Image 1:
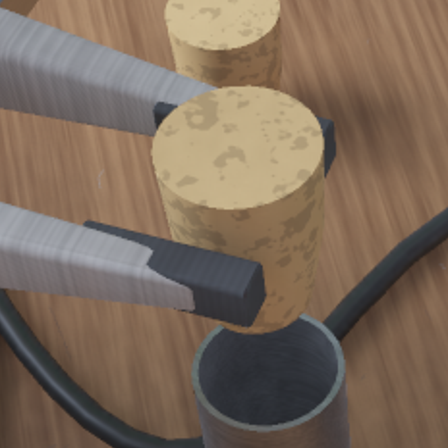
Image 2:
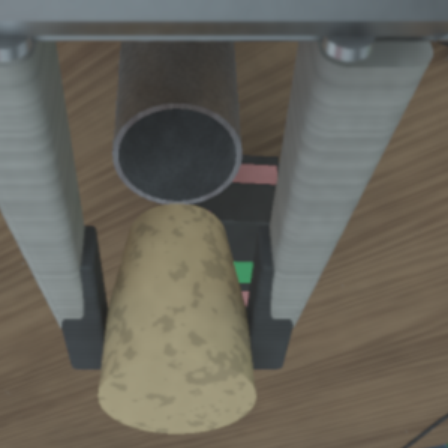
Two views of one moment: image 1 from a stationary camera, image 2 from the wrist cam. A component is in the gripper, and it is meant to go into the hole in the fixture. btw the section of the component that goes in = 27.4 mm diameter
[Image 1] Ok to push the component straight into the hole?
Yes. It's lined up and straight, so push it straight in.

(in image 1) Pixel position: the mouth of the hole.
(268, 368)

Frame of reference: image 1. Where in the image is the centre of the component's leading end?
(257, 289)

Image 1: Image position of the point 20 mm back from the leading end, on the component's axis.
(247, 219)

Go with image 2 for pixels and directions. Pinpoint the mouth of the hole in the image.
(177, 158)

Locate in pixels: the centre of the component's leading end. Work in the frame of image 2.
(177, 238)

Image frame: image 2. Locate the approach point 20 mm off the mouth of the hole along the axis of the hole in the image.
(177, 222)

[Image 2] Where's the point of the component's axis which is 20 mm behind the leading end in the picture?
(177, 314)

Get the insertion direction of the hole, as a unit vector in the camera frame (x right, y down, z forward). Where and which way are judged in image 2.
[0.00, -0.85, 0.52]

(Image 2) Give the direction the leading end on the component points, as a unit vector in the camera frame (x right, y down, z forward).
[0.00, -0.85, 0.52]

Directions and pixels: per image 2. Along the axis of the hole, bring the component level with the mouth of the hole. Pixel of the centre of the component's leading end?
(177, 157)

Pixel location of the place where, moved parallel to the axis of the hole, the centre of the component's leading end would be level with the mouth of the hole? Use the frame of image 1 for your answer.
(267, 367)
